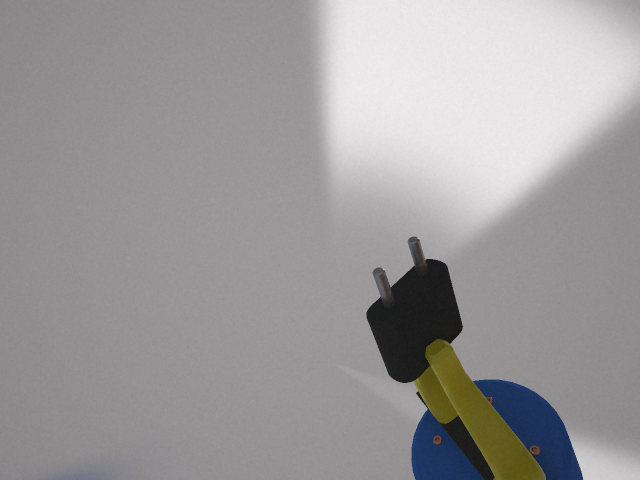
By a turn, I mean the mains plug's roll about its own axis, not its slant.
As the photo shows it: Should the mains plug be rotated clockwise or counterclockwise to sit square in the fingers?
clockwise
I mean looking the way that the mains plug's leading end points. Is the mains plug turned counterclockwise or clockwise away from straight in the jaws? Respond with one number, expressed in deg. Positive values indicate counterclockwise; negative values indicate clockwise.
-18
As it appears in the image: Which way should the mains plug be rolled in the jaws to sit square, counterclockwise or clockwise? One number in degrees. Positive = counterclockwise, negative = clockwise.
-18
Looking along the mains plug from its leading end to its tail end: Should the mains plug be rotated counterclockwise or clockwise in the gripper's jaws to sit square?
clockwise
